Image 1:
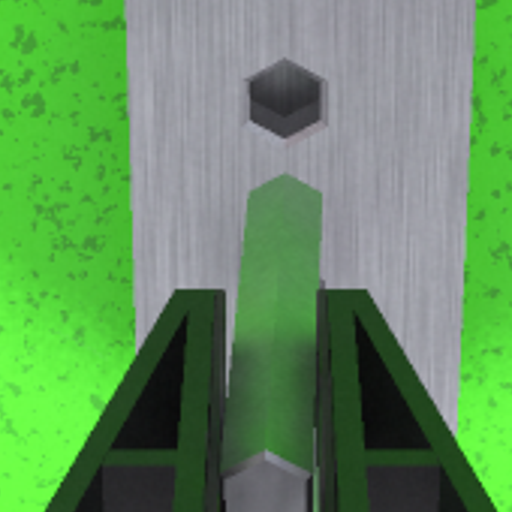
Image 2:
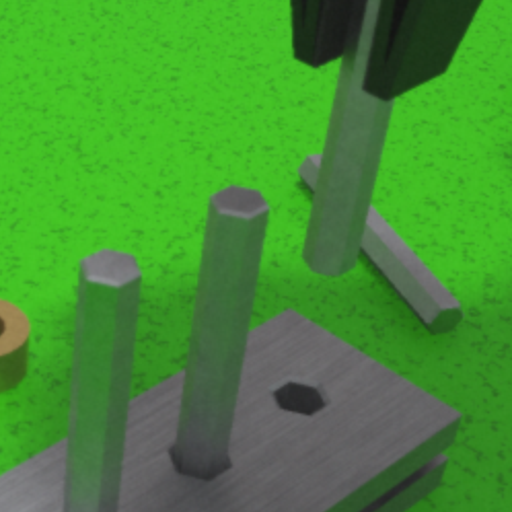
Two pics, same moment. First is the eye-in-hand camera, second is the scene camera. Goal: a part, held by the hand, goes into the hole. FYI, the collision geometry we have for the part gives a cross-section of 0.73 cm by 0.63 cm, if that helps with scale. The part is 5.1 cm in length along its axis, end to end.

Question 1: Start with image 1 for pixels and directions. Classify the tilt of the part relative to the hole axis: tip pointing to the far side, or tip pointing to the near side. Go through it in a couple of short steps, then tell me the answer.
If it were straight, the part would be seen about 26° from end-on
It's seen about 22° from end-on
Its back end leans 26 - 22 = 4° to the near side, so its tip points to the far side
=> Far side

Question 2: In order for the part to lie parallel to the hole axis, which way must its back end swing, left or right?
Right

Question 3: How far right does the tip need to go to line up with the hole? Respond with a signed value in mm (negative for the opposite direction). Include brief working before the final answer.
Tip at (285, 210), hole at (284, 104)
Gap along the axis ≈ 23.4 mm
Pushed straight in, it lands at (284, 102)
Its miss has a component of 0.9 px left
Scale that way ≈ 10.62 px/mm
Offset = 0.9 / 10.62 = 0.1 mm
=> 0.1

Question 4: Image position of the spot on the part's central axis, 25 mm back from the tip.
(276, 333)

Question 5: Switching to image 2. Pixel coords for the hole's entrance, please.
(299, 395)

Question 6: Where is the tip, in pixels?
(327, 264)

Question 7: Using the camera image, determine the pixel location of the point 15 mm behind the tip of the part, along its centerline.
(349, 166)

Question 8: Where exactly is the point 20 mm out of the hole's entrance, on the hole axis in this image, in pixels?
(322, 285)

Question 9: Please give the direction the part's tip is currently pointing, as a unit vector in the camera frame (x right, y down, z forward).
[-0.02, 0.80, 0.60]

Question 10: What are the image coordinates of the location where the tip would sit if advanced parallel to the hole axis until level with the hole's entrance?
(299, 394)

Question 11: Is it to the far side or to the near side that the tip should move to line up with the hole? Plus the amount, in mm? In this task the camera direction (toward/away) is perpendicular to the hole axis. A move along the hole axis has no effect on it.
0.2 mm to the near side
